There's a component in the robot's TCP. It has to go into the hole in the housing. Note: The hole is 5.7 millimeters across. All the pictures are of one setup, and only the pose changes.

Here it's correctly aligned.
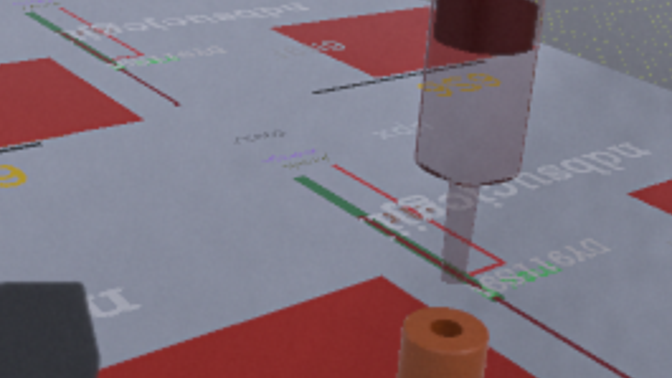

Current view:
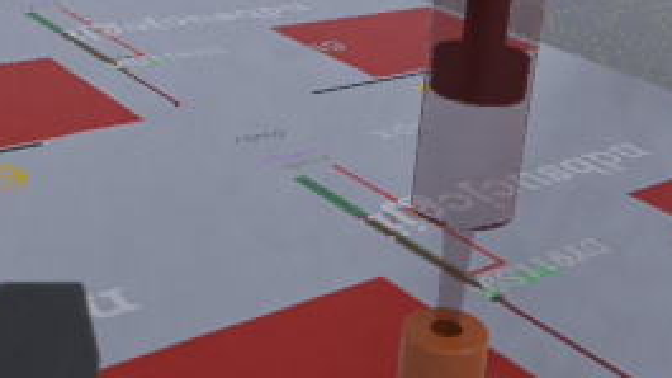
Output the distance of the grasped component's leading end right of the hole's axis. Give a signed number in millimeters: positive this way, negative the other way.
0.1

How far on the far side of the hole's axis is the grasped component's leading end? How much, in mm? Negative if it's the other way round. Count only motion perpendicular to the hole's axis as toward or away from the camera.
2.0

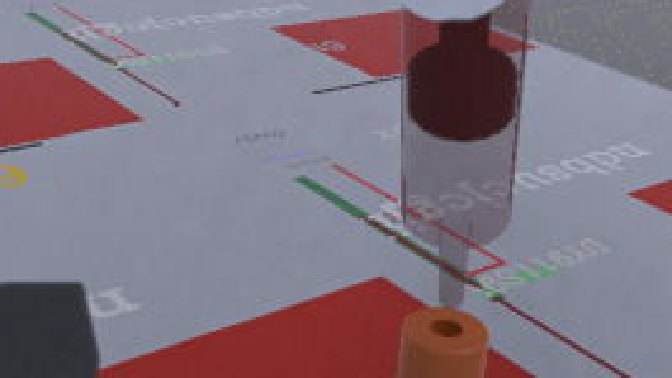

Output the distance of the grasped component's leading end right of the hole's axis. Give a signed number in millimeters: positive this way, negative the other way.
0.2

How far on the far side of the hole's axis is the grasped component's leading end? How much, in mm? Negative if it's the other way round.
-1.4

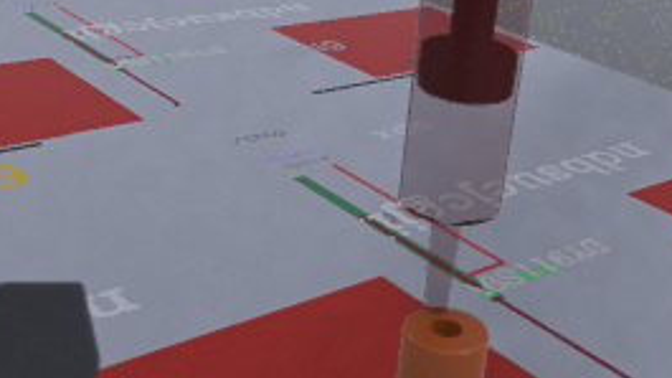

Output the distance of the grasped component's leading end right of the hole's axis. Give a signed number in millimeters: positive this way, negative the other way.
-2.3

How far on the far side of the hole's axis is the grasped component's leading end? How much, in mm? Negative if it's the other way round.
4.5

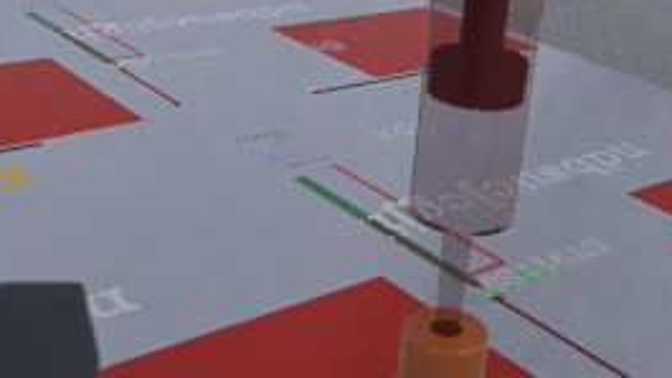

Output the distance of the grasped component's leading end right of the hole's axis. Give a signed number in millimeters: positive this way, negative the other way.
0.1

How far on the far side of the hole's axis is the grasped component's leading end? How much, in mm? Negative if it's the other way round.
0.0

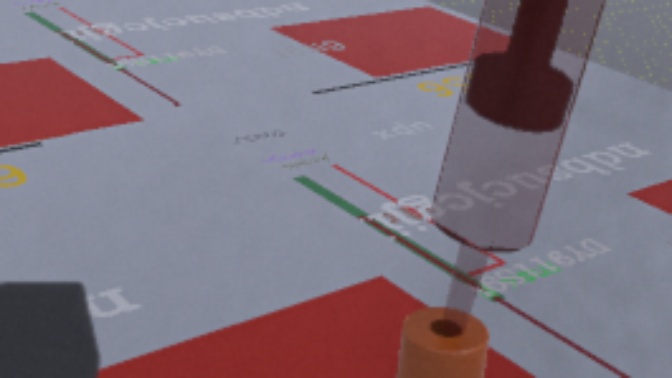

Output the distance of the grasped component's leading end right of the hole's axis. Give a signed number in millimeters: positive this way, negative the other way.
1.0

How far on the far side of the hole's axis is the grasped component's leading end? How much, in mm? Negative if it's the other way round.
-1.1

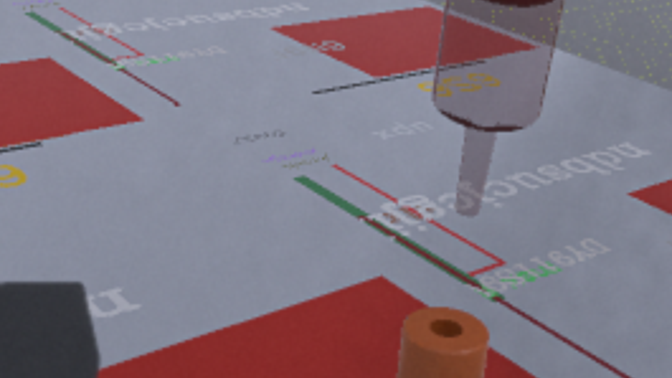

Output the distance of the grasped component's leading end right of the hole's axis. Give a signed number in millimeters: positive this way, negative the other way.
0.9

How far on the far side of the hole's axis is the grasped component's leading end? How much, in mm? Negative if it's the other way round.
3.5

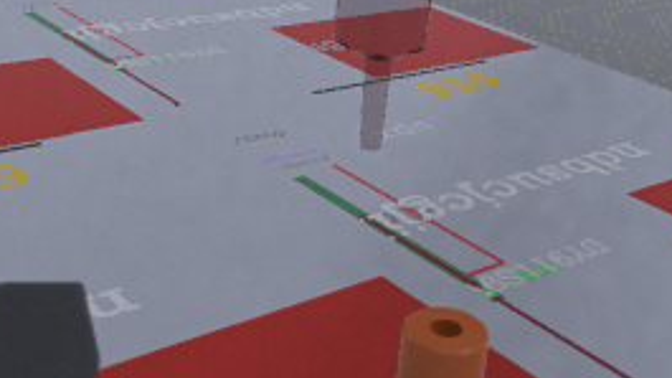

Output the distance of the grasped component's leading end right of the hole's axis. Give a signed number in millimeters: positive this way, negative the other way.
-16.9

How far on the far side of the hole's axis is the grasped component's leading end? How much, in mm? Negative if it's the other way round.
30.5
